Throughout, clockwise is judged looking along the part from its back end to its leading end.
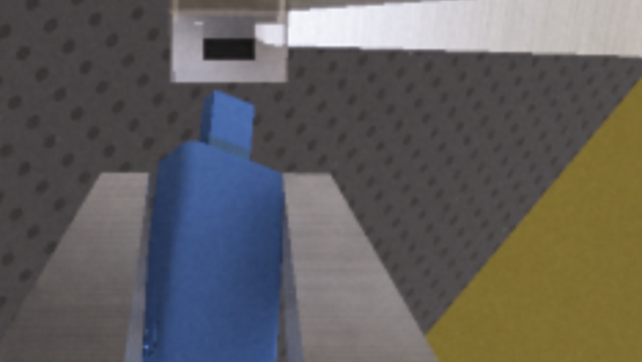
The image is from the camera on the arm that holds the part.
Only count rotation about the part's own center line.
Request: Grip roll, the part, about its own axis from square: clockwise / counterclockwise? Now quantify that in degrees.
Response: Clockwise, 31°

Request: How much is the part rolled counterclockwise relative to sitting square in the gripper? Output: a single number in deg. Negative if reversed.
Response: -31
